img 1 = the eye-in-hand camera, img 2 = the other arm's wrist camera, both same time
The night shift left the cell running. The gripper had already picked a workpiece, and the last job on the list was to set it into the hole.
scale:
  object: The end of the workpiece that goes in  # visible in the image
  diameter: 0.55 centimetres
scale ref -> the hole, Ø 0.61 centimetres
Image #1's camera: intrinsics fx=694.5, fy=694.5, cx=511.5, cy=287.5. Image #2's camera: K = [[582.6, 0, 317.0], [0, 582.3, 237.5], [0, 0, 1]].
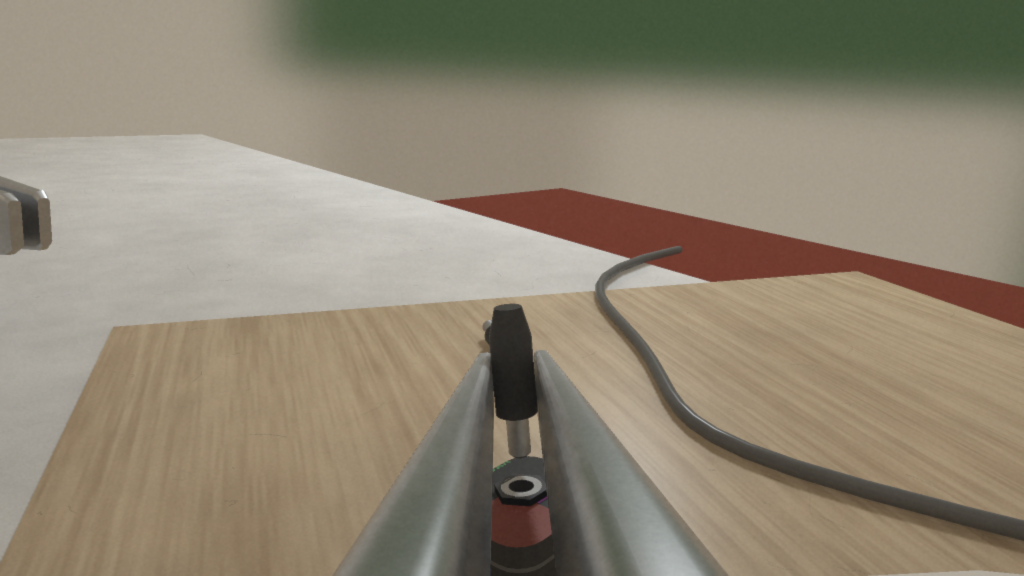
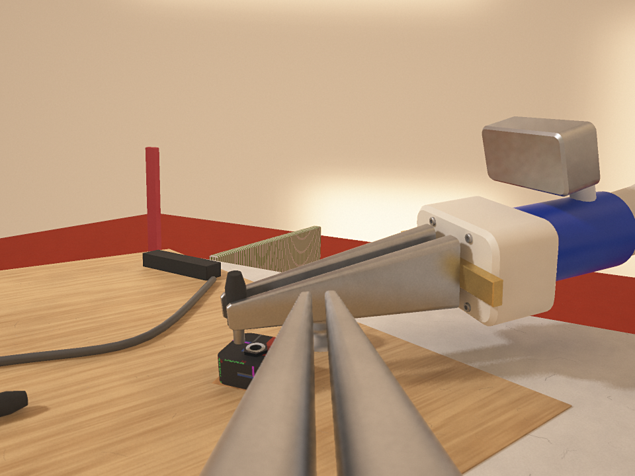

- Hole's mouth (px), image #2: (255,347)
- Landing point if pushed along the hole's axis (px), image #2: (240,350)
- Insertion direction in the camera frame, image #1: [0.05, 0.97, 0.22]
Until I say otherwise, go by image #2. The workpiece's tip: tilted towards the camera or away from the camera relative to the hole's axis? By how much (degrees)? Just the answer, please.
Away, 2 deg
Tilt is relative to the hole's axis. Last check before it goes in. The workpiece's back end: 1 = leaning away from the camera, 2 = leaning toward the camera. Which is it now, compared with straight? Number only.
2
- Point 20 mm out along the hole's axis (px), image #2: (253,310)
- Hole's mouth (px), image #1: (521,486)
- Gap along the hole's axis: 4 mm
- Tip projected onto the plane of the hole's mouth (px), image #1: (520,470)
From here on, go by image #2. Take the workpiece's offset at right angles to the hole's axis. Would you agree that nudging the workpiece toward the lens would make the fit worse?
Yes
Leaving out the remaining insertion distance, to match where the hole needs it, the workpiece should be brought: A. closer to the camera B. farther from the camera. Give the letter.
B
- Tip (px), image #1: (520,454)
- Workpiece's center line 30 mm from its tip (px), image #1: (510,336)
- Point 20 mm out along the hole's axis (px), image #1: (517,405)
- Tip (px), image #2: (239,343)
